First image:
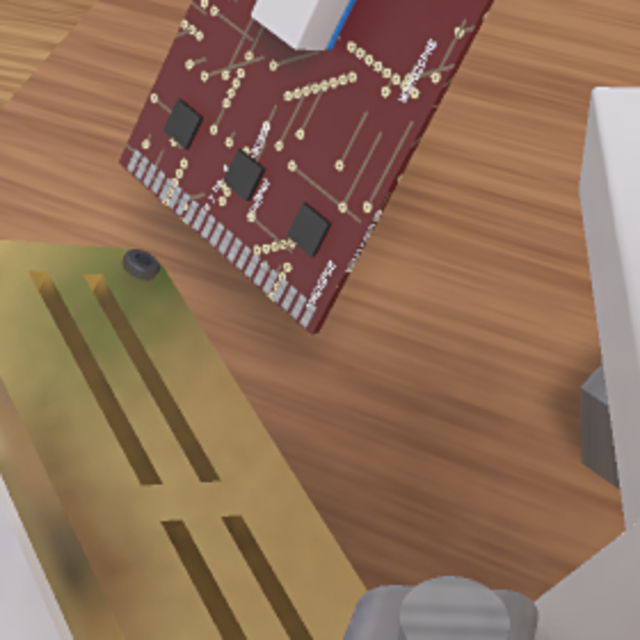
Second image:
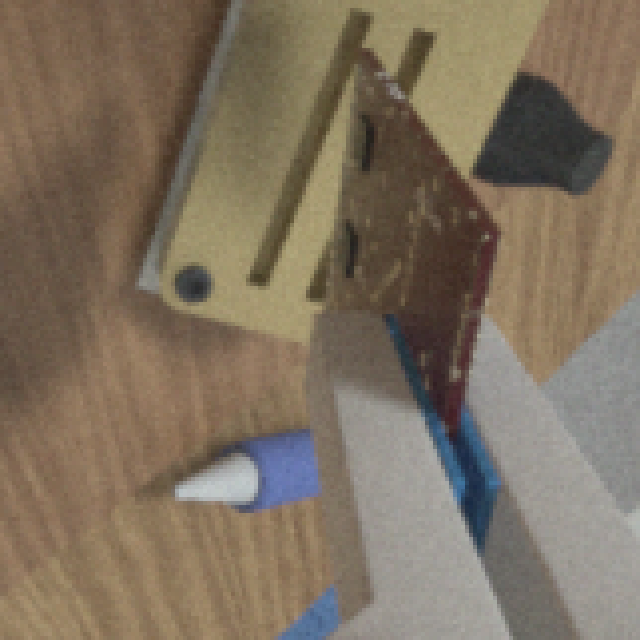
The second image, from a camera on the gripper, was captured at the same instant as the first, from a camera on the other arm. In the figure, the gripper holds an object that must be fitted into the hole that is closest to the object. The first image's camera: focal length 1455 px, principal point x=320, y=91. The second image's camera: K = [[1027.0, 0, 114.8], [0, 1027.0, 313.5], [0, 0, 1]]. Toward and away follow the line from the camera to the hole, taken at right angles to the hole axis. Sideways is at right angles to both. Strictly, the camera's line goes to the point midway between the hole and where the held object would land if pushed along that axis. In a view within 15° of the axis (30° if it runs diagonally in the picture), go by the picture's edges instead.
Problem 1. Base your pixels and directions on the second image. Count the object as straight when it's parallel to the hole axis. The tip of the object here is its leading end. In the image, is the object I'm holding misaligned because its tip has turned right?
Yes
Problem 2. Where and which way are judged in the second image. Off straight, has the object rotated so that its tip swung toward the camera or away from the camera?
Toward the camera
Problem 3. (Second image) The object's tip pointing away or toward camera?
toward
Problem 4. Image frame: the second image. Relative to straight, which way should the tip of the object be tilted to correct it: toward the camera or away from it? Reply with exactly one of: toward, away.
away
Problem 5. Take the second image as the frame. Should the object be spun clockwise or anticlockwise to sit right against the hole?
clockwise
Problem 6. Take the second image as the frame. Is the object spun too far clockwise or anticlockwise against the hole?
anticlockwise
